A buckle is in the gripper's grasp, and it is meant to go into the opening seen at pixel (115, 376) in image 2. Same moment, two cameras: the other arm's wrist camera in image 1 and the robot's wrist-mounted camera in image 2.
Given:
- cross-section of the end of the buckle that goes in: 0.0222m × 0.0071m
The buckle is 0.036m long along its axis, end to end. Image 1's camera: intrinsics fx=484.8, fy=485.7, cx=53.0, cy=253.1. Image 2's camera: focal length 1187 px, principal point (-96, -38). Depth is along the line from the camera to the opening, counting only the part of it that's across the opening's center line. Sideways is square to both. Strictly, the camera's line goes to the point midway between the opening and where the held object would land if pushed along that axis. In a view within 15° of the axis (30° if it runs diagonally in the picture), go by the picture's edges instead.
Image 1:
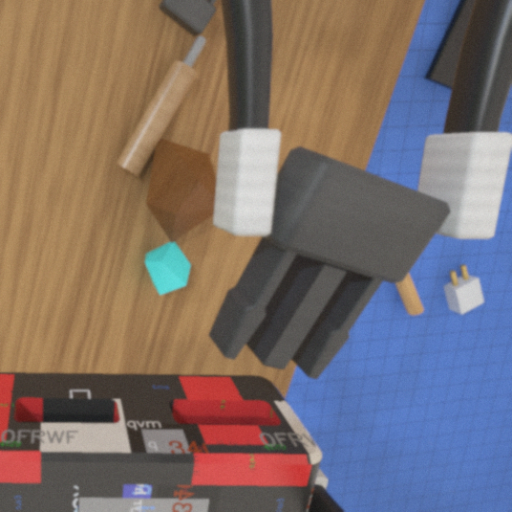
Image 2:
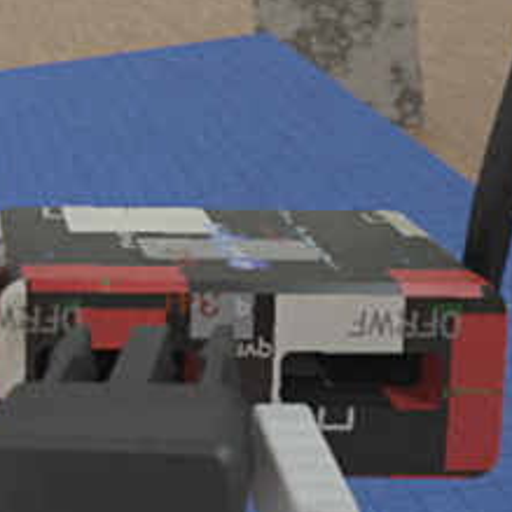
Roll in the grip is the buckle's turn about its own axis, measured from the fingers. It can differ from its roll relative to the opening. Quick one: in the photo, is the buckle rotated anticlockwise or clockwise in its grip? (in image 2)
It's rotated anticlockwise in its grip.
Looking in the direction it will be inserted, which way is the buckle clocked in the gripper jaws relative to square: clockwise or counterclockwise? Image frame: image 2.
Counterclockwise
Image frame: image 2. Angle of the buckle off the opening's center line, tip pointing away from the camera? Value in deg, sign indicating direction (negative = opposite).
+8
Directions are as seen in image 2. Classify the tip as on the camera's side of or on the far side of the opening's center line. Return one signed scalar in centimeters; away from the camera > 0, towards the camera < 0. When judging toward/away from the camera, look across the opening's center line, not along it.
-1.31
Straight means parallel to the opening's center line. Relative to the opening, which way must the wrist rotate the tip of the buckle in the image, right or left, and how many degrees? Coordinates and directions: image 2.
Left, 17 degrees
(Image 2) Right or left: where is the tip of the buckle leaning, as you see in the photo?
right
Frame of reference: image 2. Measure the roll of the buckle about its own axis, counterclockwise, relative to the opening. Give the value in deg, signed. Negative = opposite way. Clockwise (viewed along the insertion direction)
+8
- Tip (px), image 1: (262, 356)
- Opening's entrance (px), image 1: (223, 412)
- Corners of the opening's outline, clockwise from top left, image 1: (167, 399), (267, 400), (283, 425), (175, 424)
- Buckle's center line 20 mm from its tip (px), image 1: (320, 261)
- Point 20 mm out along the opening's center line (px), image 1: (236, 334)
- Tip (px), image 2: (154, 351)
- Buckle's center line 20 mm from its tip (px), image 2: (128, 421)
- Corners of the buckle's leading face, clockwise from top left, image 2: (73, 323), (233, 323), (240, 381), (79, 378)
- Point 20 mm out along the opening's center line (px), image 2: (139, 445)
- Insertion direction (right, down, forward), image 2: [0.02, -0.10, 0.99]
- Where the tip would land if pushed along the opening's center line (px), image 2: (123, 281)
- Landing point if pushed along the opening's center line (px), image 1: (242, 459)
